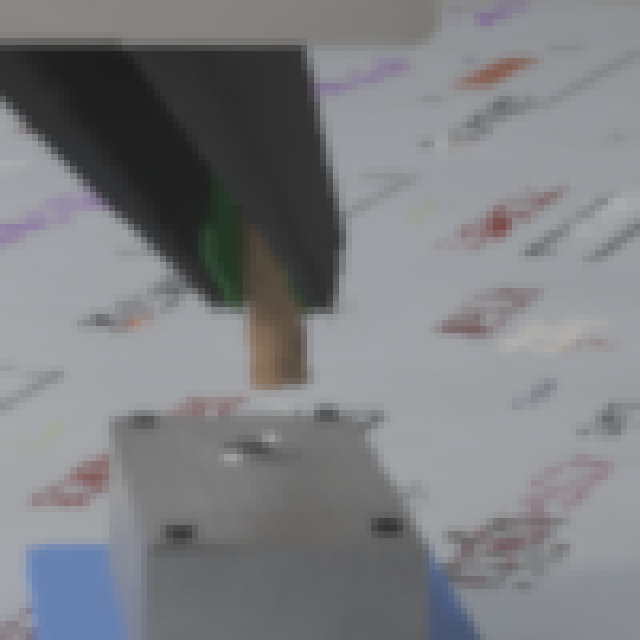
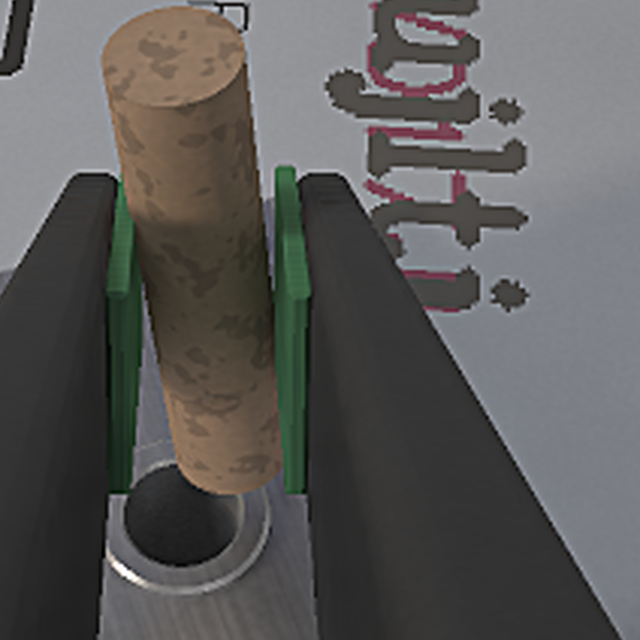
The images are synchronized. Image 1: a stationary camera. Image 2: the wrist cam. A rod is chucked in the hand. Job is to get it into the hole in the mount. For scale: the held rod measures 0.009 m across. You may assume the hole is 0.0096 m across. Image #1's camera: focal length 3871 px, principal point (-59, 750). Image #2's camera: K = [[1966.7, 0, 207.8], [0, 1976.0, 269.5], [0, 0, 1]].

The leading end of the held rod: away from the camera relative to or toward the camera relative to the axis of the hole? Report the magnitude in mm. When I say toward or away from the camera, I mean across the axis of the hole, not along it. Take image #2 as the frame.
away, 0.4 mm

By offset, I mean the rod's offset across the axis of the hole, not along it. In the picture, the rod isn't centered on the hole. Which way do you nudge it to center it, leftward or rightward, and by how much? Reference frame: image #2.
Leftward, 4.0 mm

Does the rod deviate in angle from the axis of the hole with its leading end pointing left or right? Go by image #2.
right

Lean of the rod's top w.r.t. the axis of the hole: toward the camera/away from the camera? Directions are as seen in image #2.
away

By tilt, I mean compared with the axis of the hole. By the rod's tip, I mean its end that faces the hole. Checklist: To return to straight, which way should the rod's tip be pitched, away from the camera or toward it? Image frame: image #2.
The tip should be pitched 4° away from the camera.
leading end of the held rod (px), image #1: (280, 385)
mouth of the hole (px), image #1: (254, 446)
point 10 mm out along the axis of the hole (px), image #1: (254, 382)
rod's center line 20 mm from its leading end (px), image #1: (270, 255)
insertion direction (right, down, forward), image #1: [0.02, 0.95, 0.30]
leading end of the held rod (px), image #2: (232, 446)
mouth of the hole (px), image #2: (182, 512)
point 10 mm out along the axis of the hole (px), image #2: (180, 447)
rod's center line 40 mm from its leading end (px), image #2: (175, 71)
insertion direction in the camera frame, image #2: [0.00, 0.59, 0.80]
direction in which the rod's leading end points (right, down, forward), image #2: [0.10, 0.65, 0.75]
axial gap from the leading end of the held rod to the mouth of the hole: 9.6 mm
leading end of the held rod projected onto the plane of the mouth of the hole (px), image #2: (231, 507)
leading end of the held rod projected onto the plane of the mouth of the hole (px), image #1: (280, 446)
